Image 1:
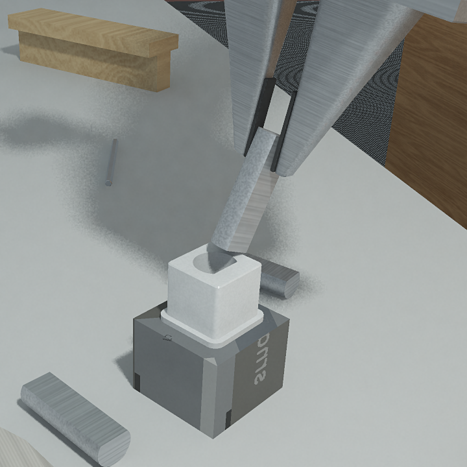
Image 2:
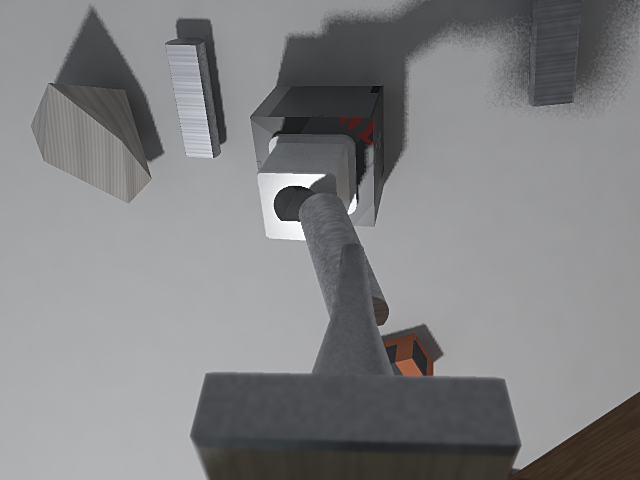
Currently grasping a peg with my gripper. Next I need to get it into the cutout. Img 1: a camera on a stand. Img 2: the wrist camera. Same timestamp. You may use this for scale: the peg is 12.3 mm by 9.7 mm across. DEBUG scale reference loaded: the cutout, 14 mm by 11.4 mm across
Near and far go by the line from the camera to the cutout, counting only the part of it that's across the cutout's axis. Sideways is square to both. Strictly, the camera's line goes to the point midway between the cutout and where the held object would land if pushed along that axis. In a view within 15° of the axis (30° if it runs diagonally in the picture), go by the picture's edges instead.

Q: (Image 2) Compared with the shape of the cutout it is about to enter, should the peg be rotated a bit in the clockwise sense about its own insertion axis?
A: No
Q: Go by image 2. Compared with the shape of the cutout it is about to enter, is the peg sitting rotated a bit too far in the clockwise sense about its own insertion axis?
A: Yes
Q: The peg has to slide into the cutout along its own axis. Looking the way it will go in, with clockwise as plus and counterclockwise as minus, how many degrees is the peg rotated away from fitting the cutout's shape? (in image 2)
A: +3.3°
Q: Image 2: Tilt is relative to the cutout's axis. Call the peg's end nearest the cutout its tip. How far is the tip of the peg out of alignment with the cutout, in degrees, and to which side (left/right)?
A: 23.7 degrees, left
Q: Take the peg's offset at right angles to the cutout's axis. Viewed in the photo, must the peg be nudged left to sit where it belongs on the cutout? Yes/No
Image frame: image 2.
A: Yes
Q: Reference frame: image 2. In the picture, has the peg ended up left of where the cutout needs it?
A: No
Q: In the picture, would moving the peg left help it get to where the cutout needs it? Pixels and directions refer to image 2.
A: Yes
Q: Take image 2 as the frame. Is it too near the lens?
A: Yes
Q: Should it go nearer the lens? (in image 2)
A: No
